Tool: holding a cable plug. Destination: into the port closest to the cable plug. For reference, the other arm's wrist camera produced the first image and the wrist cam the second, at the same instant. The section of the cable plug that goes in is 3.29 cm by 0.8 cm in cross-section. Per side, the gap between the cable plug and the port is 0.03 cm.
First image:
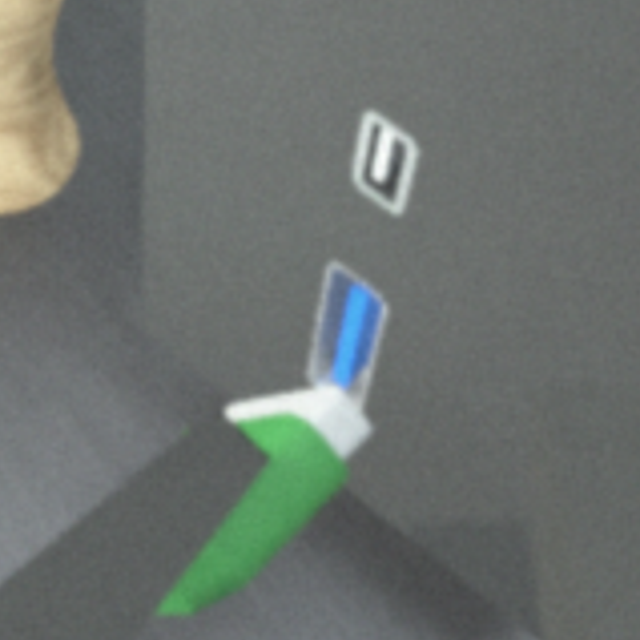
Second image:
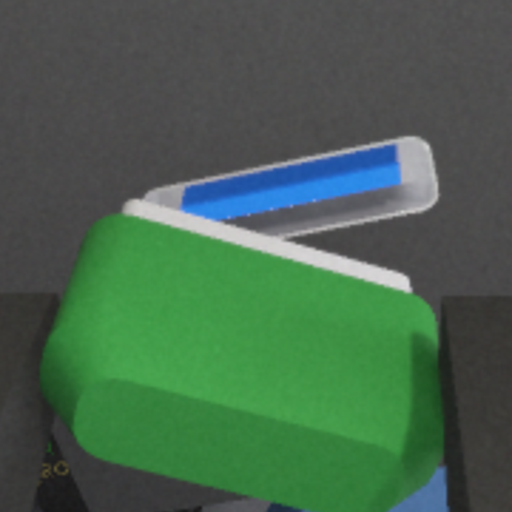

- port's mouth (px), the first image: [345, 344]
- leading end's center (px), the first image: [299, 417]
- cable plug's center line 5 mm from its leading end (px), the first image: [275, 441]
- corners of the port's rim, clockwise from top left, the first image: [332, 261], [384, 301], [356, 417], [309, 381]
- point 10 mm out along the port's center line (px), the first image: [298, 393]
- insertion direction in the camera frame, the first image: [0.65, -0.70, 0.30]
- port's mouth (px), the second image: [289, 199]
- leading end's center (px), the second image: [262, 266]
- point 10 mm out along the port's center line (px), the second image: [285, 242]
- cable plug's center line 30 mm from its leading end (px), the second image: [243, 430]
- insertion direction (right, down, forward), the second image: [0.03, -0.62, 0.78]
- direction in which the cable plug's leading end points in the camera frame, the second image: [0.03, -0.61, 0.80]
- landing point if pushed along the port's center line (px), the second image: [268, 216]
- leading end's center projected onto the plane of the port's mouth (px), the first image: [352, 361]
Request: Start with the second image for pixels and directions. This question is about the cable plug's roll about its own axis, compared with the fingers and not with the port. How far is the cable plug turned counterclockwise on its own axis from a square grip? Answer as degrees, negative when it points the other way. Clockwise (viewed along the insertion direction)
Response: -18
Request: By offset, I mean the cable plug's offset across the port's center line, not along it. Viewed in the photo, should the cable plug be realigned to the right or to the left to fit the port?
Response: Right
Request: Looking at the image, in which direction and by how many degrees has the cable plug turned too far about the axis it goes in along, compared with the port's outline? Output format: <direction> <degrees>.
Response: clockwise 30
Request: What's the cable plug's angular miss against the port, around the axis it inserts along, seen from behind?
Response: 30 degrees clockwise
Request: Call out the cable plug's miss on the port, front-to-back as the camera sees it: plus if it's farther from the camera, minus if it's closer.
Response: +2.6 mm
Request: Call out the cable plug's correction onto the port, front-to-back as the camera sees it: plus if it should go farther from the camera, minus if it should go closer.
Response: -2.6 mm
